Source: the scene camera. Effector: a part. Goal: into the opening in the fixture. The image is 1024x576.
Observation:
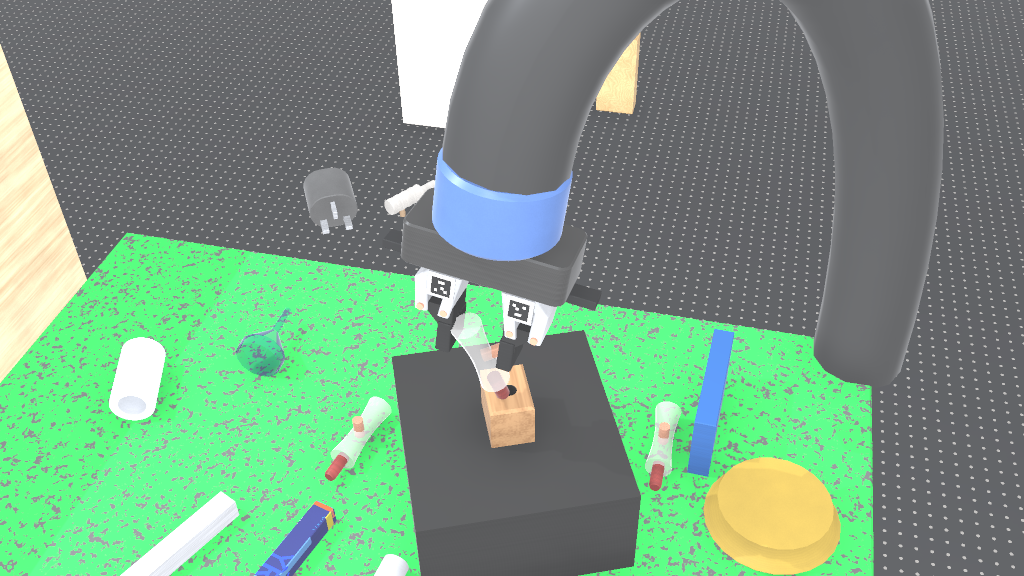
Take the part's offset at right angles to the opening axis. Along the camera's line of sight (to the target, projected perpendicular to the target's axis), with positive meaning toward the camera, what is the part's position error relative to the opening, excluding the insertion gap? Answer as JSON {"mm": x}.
{"mm": 6.1}
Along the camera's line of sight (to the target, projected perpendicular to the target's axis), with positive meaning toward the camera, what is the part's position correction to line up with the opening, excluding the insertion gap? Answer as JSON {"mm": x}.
{"mm": -6.1}
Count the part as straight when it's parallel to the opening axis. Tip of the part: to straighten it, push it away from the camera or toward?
Toward
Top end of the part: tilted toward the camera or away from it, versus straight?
Toward
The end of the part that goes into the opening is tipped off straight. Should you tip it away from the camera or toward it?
toward
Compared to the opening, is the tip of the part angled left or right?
Right.
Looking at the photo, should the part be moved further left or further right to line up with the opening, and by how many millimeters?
Further right, 3.7 mm
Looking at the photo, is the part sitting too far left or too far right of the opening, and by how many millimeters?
Too far left, 3.7 mm
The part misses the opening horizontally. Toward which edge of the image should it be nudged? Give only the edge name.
right
